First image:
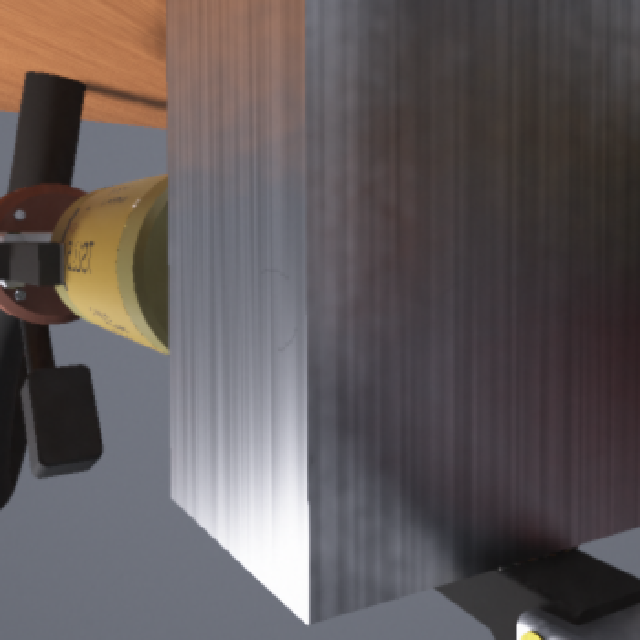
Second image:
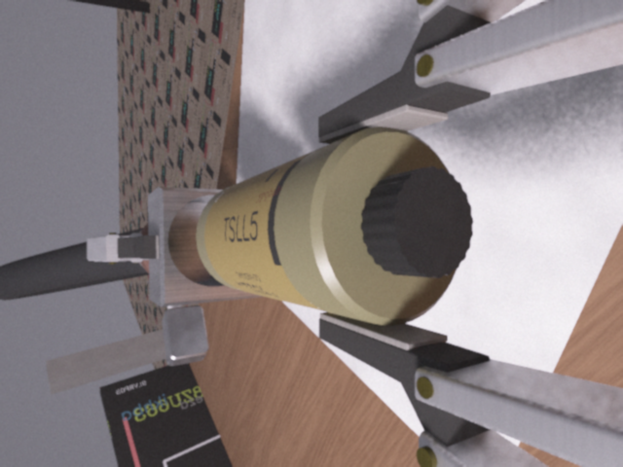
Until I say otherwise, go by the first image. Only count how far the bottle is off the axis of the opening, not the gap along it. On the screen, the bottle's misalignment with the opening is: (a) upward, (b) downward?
(b) downward
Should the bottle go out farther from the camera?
No
